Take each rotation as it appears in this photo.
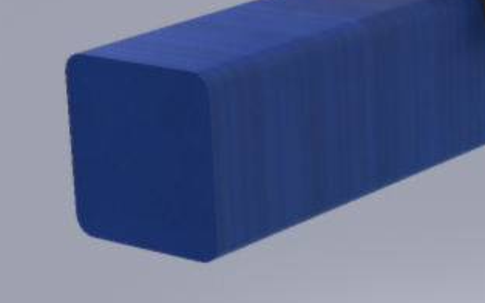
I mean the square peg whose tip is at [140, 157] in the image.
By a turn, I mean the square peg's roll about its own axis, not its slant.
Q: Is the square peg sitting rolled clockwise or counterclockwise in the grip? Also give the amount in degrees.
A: 22° clockwise
